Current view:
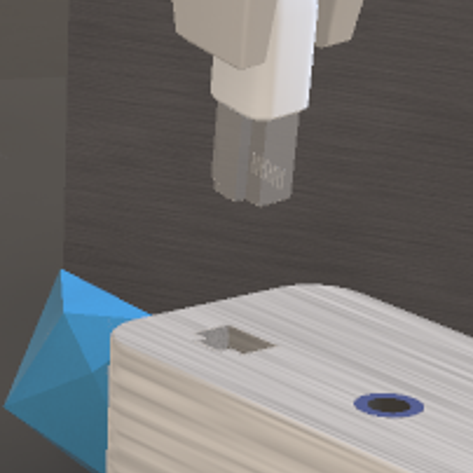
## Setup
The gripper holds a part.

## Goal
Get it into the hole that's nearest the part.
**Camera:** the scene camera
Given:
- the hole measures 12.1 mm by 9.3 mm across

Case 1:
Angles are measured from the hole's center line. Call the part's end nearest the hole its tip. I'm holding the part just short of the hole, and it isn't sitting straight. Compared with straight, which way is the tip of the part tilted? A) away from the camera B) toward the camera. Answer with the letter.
A
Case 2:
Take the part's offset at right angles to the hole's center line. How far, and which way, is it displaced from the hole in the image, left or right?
1.2 mm right
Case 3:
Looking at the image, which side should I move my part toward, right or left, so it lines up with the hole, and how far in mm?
Left, 1.2 mm
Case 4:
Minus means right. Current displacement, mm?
-1.2 mm
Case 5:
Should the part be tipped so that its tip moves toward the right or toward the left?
Its tip should move toward the right.
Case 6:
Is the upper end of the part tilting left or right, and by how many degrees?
Right, 2.4 degrees
